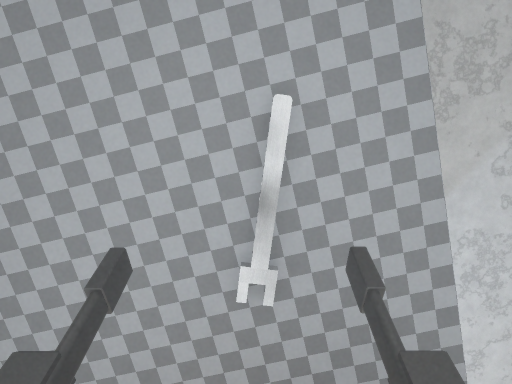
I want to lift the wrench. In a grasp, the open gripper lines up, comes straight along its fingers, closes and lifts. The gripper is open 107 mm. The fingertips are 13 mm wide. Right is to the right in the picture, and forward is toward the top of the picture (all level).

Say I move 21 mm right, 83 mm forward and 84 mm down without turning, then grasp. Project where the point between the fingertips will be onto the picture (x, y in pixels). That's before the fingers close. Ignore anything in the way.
(273, 103)

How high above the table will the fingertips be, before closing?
40 mm

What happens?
The fingers miss it, and close on air.

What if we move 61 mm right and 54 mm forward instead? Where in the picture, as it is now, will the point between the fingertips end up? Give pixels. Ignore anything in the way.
(370, 149)

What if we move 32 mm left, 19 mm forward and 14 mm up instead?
(162, 231)

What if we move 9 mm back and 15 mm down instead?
(240, 263)
